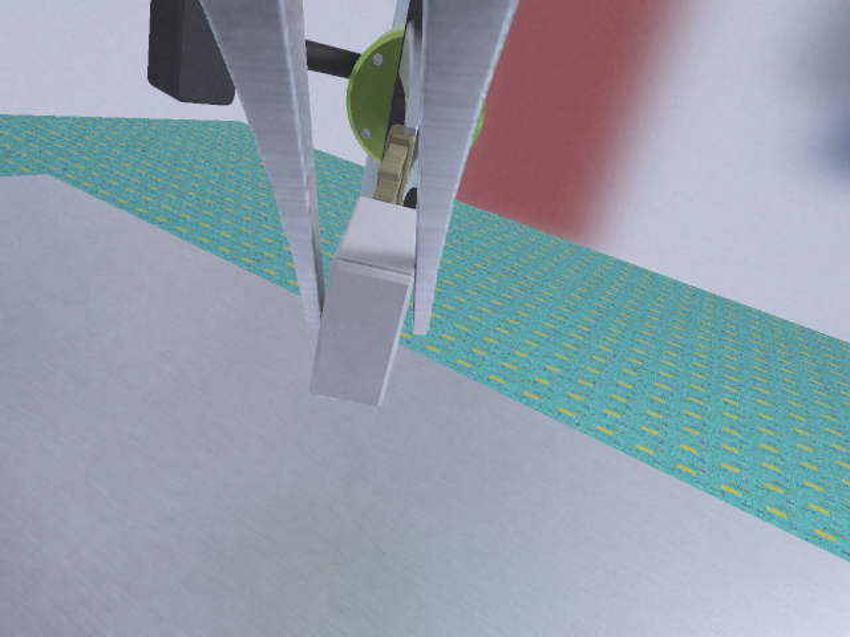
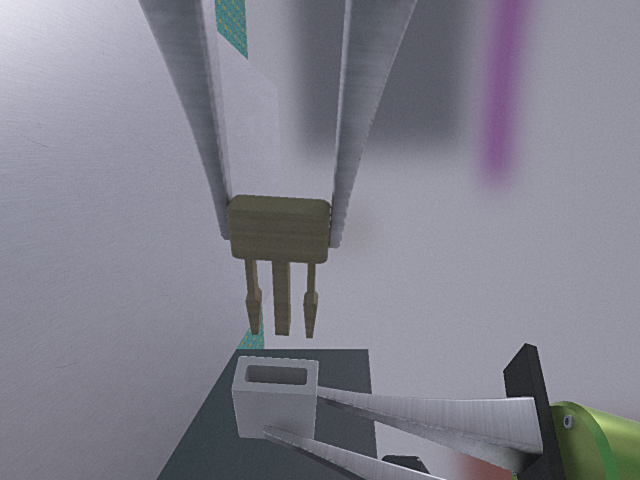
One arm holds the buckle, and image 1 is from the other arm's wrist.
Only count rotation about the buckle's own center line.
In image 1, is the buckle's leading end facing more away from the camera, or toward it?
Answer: Toward

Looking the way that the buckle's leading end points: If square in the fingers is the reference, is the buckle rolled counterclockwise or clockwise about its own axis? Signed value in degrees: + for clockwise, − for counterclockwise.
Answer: -1
